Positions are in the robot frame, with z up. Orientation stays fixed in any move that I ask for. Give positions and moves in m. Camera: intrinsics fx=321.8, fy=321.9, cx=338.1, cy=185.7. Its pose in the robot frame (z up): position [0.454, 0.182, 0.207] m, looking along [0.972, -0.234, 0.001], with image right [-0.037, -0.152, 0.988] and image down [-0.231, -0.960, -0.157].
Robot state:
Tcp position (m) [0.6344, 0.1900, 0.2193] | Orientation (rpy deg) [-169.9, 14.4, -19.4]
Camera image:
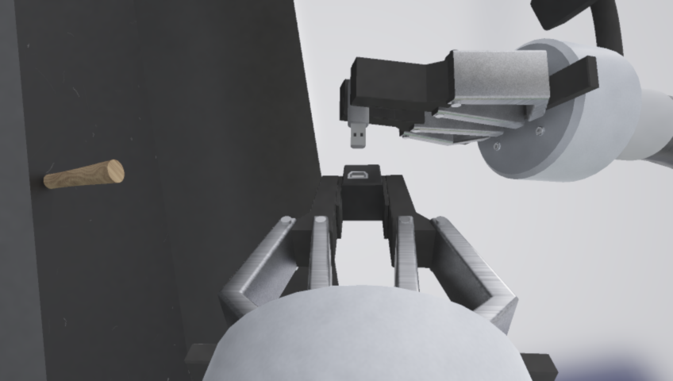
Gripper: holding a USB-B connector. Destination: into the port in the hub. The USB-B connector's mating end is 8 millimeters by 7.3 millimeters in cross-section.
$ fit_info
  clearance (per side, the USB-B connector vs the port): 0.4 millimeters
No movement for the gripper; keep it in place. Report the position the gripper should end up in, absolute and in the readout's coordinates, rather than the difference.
[0.6344, 0.1900, 0.2193]
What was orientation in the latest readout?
[-169.9, 14.4, -19.4]
